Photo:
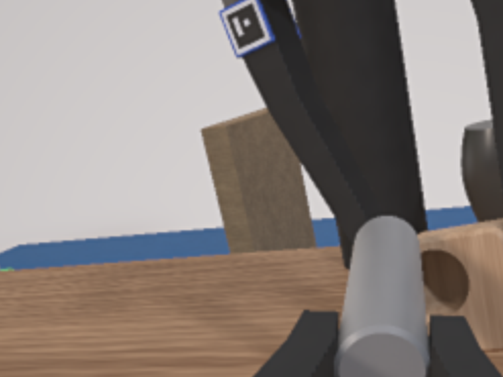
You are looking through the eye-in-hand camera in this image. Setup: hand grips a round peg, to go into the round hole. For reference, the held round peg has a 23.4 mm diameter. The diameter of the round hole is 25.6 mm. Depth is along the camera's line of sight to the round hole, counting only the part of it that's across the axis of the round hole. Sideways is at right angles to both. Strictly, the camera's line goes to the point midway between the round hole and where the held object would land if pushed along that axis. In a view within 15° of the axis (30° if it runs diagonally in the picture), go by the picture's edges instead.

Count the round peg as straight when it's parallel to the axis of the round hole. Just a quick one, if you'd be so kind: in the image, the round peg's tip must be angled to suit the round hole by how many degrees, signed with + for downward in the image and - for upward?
+17°
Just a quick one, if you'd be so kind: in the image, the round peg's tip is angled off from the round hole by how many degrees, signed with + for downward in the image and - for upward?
-17°
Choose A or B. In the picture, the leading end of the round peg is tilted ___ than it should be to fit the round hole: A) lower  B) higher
B
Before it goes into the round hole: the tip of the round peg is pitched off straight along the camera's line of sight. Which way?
Away from the lens
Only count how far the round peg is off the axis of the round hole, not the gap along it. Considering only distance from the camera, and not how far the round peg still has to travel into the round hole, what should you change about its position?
Move it closer to the camera
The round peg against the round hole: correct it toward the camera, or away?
toward the camera
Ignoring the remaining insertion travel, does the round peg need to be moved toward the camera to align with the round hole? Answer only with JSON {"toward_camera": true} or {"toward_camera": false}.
{"toward_camera": true}
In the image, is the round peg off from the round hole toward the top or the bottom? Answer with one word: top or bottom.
top
